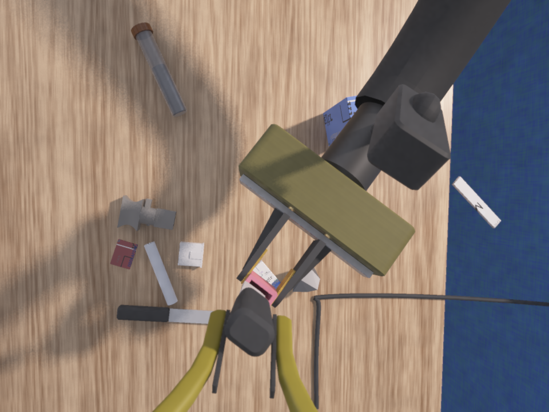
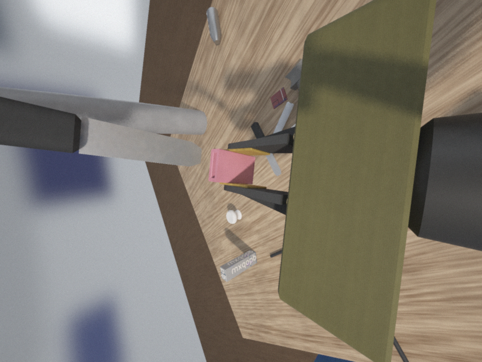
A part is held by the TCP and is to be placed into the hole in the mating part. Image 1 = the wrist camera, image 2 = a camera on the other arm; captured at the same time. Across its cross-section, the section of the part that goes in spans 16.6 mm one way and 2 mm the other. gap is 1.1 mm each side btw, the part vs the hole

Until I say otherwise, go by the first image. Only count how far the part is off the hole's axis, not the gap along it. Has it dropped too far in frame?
No
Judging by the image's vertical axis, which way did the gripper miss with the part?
Up
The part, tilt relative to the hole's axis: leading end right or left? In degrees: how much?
0.0°
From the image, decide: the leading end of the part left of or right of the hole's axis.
left
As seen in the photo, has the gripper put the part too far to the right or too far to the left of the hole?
It has put it too far to the left.
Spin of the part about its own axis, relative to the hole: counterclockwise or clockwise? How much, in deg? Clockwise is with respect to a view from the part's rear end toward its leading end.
0.4° counterclockwise
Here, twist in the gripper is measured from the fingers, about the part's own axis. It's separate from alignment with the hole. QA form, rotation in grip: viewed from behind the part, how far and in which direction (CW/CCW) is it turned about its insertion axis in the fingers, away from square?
30.9° CW
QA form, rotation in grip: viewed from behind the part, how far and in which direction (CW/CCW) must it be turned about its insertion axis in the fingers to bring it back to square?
30.9° CCW
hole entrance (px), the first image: (260, 290)
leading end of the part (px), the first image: (254, 287)
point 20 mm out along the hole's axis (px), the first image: (260, 294)
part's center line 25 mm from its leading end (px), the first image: (253, 293)
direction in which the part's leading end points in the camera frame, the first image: [-0.04, 0.10, 0.99]
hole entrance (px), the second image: (213, 165)
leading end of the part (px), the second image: (200, 156)
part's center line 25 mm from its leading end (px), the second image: (164, 149)
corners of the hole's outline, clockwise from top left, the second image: (213, 153), (216, 152), (214, 177), (210, 177)
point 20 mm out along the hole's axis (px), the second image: (189, 161)
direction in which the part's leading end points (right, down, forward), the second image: [0.72, 0.05, 0.69]
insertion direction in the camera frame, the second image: [0.72, 0.05, 0.69]
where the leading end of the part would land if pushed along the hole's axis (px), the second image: (214, 158)
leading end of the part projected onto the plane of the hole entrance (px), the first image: (254, 285)
